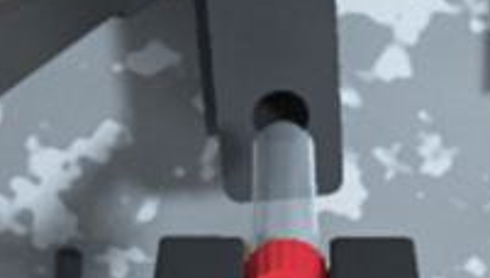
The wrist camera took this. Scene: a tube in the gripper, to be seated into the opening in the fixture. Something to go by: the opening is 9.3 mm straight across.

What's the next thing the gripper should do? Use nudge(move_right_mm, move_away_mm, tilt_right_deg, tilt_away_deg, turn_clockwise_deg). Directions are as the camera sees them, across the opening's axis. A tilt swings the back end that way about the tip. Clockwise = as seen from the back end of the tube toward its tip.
nudge(0.5, 4.2, 5, -7, 0)
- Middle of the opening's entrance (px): (280, 116)
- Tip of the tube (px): (283, 145)
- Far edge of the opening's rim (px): (285, 142)
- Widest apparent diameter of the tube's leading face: 54 px
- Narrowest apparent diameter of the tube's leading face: 45 px
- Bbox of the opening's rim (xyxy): [252, 89, 309, 143]
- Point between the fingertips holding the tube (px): (286, 258)
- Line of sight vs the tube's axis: 32°
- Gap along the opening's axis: 20.3 mm
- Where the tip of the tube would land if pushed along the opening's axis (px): (273, 93)
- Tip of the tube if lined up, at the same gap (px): (291, 170)
